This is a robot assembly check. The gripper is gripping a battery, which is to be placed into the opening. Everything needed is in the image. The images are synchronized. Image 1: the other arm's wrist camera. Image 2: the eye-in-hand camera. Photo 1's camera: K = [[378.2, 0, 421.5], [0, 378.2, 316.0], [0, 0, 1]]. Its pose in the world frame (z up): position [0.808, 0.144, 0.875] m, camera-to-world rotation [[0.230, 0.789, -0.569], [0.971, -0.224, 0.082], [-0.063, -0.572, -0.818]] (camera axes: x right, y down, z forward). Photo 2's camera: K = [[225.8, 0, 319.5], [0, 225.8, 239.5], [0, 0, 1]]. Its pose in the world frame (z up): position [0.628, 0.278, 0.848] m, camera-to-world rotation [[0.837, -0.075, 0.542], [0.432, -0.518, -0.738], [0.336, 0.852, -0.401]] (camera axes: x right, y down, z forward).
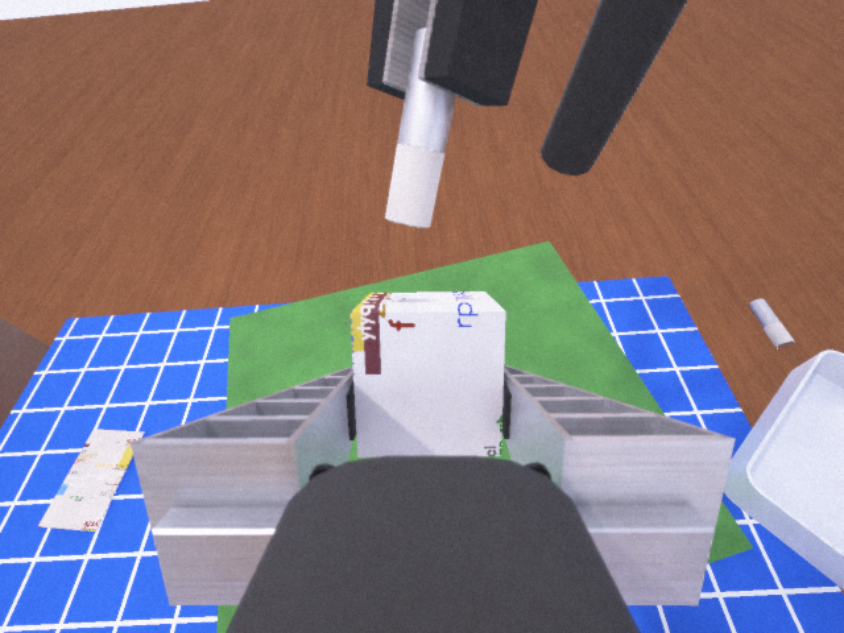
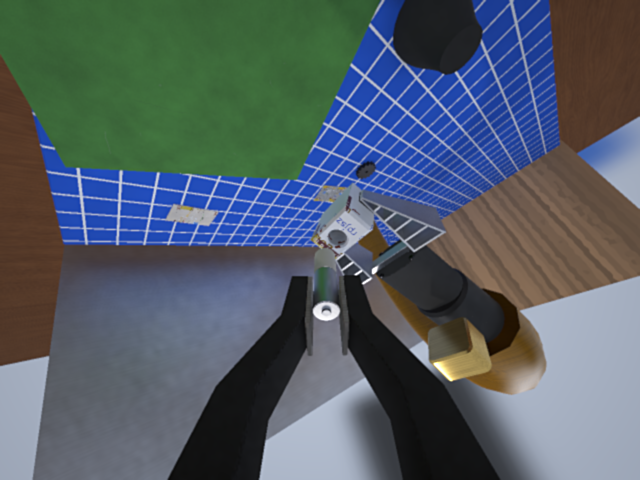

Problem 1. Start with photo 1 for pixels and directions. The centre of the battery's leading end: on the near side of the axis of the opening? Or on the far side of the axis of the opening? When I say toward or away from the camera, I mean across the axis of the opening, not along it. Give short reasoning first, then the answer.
Photo 1: tip at (407, 223), opening at (417, 297)
Photo 2: tip at (324, 256), opening at (336, 238)
Let g be the gap along the axis, d the offset away from photo 1's camera, and s the offset to the right in photo 1
s ≈ -2.6 mm
In photo 1 it looks 23.3 mm out along the axis: 0.99 g + 0.15 d = 23.3
In photo 2 it looks -4.7 mm across the axis (right is positive): -0.91 d + 0.42 s = -4.7
Solving: g = 22.9 mm, d = 4.0 mm
Answer: far side

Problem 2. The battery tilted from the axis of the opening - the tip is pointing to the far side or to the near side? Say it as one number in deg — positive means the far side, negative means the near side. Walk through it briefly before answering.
If it were straight, the battery would be seen about 92° from end-on
It's seen about 85° from end-on
Its tail end leans 92 - 85 = 7° to the near side, so its tip points to the far side
Answer: 7

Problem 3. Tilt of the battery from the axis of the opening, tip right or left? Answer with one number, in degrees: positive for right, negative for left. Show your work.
Tip at (407, 223)
30 mm back along its center line: (426, 118)
If it were straight, that would be at (405, 119)
The difference has a component of 21.1 px right
At about 3.41 px/mm, that's 21.1 / 3.41 = 6.2 mm
Its tail end leans asin(6.2 / 30) = 12° that way, so its tip points left
Answer: -12
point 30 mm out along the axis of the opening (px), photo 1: (415, 198)
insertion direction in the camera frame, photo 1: [0.01, 0.98, 0.20]
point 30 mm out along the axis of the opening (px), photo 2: (329, 263)
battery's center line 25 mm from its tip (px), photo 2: (325, 279)
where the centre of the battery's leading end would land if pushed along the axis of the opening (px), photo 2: (331, 237)
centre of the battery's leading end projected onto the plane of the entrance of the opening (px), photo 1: (409, 295)
